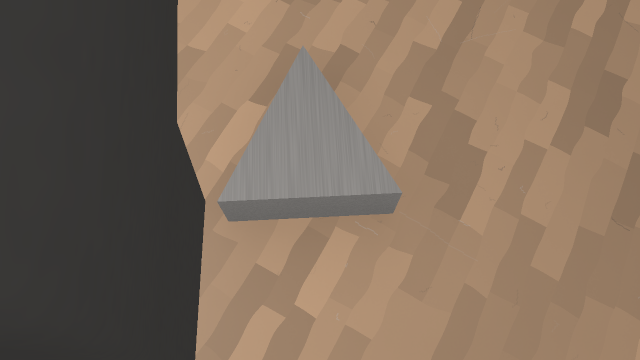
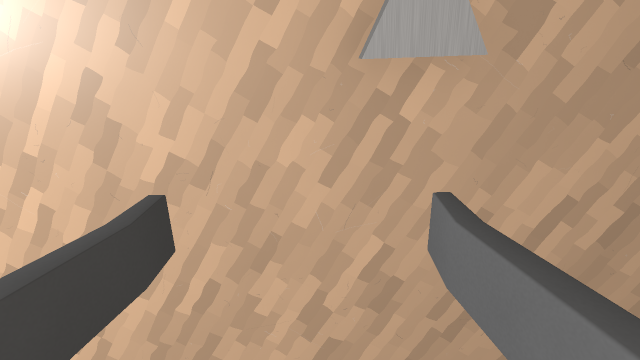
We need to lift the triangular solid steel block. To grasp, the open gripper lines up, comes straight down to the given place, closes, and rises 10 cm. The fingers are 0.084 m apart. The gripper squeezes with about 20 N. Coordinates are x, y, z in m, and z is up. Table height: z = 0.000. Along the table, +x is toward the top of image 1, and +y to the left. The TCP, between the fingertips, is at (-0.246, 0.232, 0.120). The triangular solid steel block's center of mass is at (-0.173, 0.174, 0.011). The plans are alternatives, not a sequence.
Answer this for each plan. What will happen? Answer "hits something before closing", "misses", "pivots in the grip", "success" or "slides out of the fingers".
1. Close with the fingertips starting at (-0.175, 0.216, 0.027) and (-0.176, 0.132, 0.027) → misses
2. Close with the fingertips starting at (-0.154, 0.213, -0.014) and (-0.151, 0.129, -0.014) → hits something before closing
